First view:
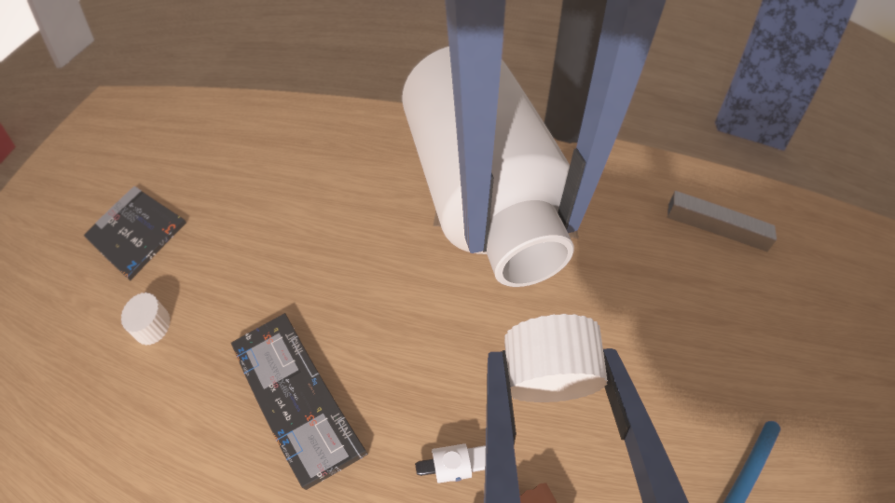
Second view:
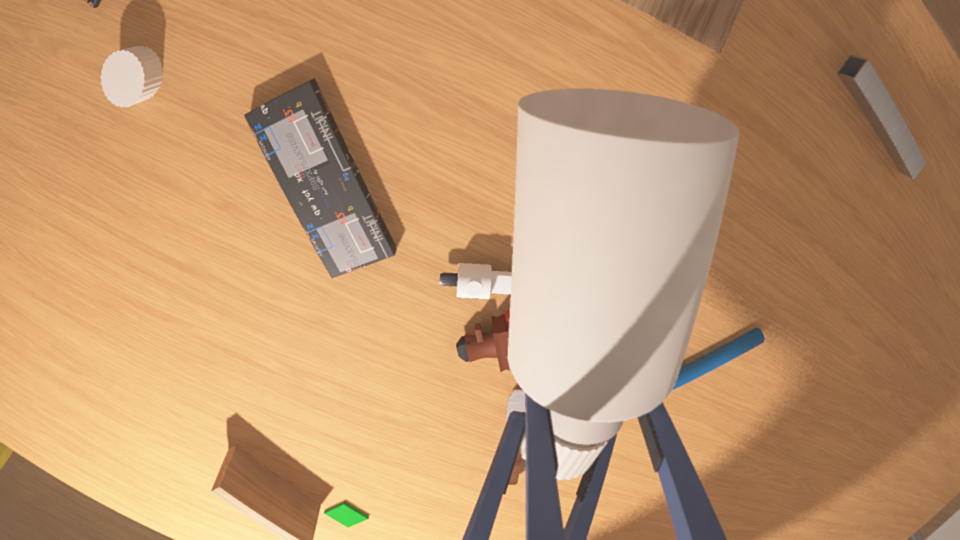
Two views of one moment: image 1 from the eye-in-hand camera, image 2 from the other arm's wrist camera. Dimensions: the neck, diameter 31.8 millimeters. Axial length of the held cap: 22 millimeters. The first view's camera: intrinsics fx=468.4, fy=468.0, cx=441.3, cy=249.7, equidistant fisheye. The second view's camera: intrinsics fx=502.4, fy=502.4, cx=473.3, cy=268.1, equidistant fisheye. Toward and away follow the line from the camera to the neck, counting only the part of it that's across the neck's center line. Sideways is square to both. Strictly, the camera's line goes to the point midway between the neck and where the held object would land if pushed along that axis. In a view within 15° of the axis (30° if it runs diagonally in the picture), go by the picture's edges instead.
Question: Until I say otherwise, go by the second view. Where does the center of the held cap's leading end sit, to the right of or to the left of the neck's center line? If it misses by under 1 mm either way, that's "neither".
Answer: left

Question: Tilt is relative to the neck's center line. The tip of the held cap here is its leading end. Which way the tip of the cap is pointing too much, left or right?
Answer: It points too much to the right.

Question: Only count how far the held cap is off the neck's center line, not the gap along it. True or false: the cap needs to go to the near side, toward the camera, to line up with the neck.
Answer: True

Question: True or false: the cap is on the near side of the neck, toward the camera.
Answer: False
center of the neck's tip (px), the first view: (535,263)
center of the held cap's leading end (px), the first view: (552,334)
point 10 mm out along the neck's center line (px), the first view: (545,285)
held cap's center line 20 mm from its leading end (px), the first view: (557,384)
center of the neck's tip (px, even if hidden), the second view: (582,413)
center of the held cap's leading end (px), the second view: (573,417)
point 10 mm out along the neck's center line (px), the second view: (578,430)
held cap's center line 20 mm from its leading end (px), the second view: (556,444)
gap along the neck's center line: 22.1 mm
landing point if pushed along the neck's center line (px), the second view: (580,380)
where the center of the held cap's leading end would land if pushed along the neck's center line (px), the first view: (533,287)

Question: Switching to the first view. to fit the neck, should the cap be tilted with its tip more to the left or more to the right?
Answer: left

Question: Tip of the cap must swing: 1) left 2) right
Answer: 1
